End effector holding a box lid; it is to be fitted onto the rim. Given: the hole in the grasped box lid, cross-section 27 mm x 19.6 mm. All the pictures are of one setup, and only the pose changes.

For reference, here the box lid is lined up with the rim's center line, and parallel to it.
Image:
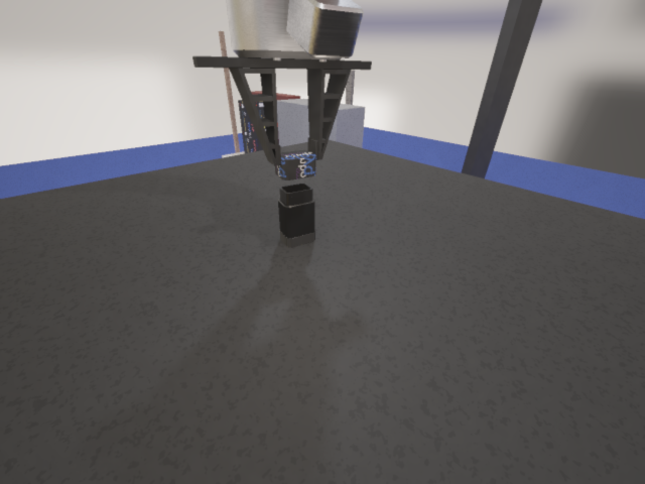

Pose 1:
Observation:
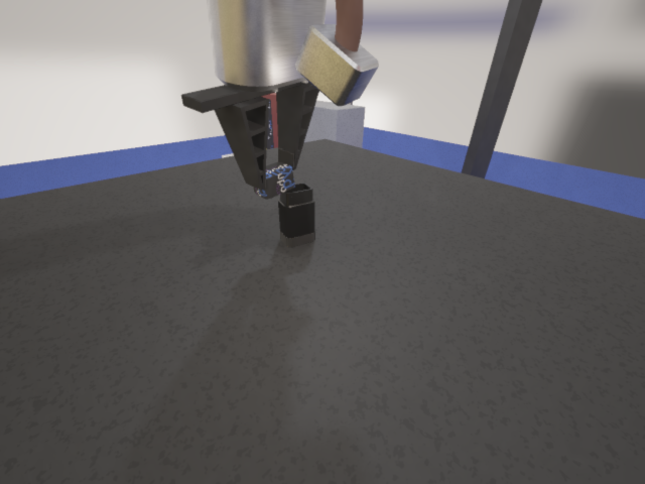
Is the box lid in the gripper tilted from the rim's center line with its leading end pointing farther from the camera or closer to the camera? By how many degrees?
farther, 5 deg

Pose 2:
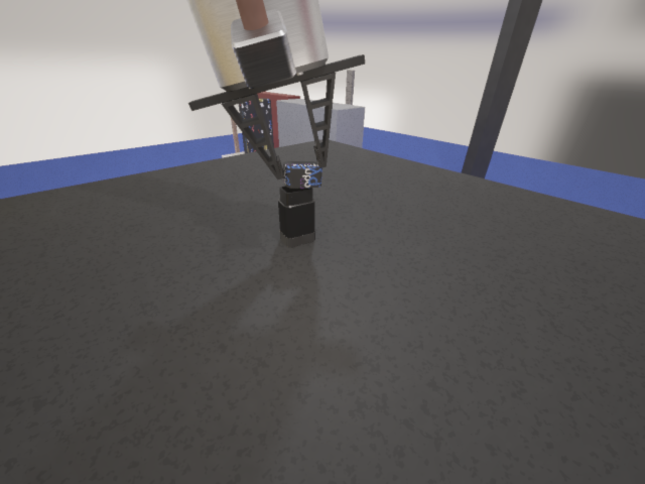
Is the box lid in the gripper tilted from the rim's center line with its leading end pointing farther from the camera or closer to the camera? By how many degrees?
closer, 1 deg

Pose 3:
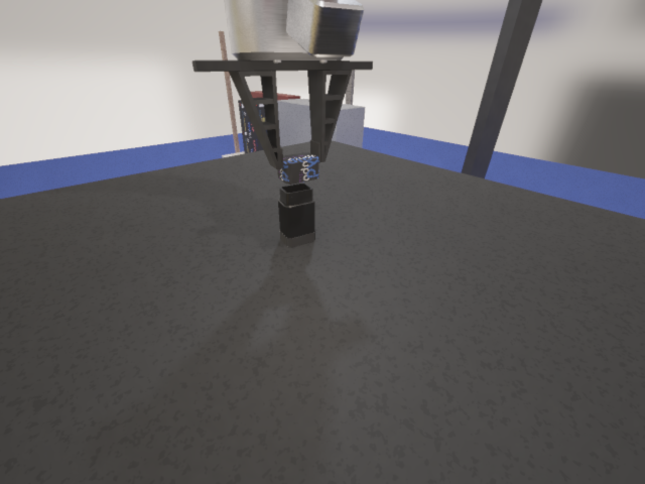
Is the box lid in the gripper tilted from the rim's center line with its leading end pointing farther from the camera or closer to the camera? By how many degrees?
farther, 1 deg

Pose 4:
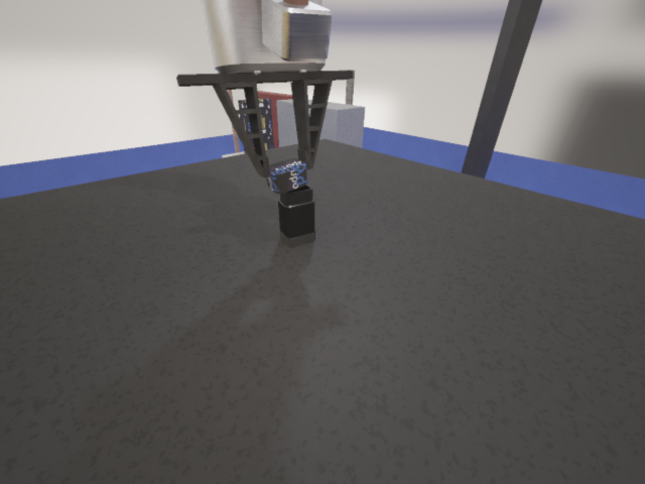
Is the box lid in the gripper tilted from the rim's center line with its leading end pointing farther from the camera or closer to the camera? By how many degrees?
farther, 6 deg

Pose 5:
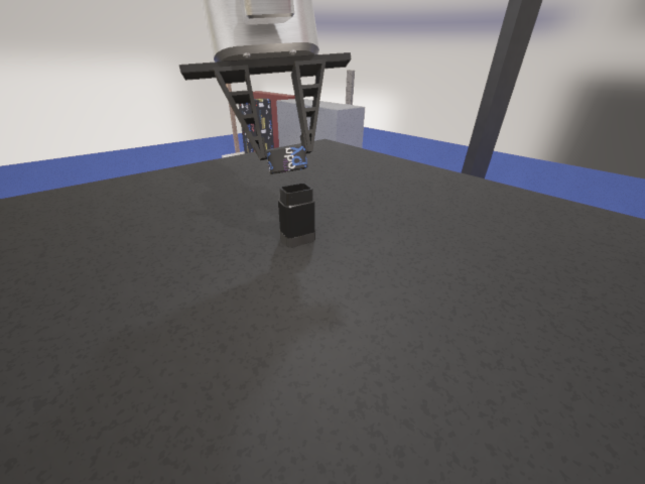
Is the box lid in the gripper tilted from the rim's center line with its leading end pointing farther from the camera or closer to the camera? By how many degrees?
closer, 21 deg
